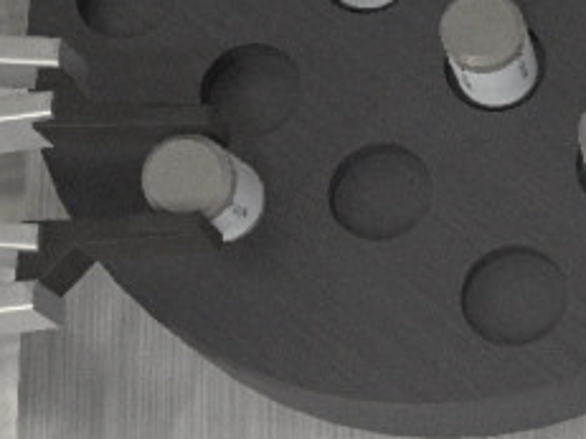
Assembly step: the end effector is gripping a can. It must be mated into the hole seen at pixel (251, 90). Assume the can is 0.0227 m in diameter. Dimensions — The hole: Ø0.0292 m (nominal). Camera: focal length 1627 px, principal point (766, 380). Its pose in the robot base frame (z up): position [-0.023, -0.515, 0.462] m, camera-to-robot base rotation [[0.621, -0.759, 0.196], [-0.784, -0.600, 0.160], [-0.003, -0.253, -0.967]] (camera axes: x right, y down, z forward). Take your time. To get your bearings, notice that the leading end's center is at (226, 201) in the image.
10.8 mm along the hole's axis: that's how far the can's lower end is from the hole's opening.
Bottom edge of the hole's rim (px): (247, 138)
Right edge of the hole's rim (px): (302, 90)
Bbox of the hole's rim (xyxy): [199, 43, 302, 138]
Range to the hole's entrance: 49.0 cm
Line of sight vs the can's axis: 22°
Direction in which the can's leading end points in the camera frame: [0.00, 0.09, 1.00]
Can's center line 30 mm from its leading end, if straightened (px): (187, 158)
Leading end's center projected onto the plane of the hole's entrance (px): (238, 215)
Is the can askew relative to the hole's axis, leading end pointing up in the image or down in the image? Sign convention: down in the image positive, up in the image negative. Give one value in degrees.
-10
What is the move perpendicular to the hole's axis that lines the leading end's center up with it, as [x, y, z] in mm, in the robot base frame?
[29.7, 23.0, 0.0]
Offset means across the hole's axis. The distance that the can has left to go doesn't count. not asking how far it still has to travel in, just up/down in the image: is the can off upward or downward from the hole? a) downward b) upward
a
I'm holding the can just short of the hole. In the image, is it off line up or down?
down
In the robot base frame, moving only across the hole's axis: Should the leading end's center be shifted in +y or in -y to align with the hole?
+y
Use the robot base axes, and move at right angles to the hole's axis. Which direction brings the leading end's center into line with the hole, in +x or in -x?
+x
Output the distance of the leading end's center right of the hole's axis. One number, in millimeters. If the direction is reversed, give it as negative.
-0.4
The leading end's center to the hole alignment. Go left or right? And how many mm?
Right, 0.4 mm
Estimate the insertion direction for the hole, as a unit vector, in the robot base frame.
[0.00, 0.00, -1.00]
